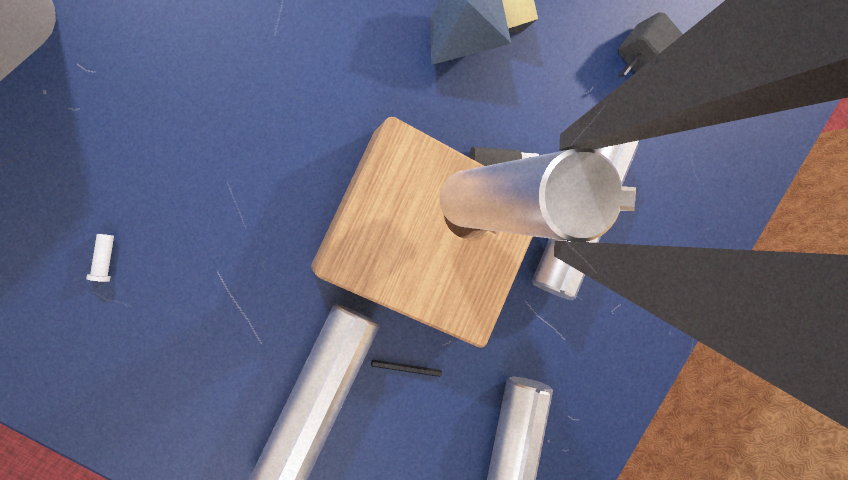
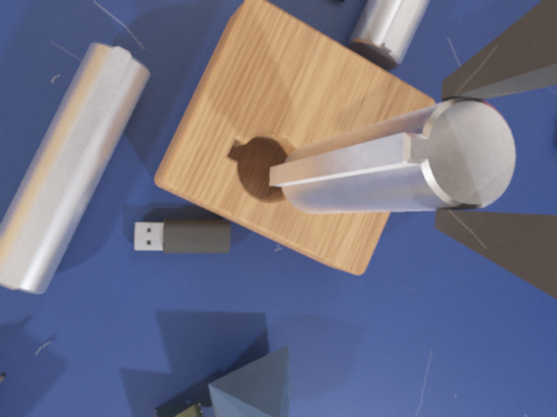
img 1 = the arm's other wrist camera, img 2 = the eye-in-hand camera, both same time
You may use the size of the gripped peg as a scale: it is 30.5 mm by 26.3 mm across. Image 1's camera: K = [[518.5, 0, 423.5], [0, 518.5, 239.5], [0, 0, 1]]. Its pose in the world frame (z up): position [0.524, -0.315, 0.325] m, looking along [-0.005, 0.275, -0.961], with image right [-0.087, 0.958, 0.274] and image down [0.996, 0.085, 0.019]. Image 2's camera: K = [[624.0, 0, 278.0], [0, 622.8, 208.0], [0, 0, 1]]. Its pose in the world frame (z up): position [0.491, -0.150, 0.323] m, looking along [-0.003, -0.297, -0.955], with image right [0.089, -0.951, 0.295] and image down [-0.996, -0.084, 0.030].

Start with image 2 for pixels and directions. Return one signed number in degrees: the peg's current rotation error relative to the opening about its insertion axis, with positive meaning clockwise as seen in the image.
-22

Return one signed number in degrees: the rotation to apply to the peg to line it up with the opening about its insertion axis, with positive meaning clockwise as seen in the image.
22

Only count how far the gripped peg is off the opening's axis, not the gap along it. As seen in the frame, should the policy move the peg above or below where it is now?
Above

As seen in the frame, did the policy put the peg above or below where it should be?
Below

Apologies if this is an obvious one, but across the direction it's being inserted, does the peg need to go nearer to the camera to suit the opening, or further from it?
nearer

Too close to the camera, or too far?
Too far.

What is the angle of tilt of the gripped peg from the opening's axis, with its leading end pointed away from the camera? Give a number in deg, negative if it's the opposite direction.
-2

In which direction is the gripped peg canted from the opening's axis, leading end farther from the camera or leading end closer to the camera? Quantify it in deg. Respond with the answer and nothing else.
closer, 2°
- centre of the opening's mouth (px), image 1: [470, 212]
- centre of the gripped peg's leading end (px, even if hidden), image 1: [465, 198]
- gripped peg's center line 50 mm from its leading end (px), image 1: [510, 197]
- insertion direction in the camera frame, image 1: [-0.27, -0.02, 0.96]
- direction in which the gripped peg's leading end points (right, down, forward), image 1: [-0.25, -0.07, 0.97]
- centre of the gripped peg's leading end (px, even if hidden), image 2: [312, 179]
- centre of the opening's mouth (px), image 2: [270, 167]
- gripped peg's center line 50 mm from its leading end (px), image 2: [372, 169]
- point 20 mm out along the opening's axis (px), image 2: [285, 165]
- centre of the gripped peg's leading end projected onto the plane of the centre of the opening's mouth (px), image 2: [294, 180]
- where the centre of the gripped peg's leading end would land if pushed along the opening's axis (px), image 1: [451, 201]
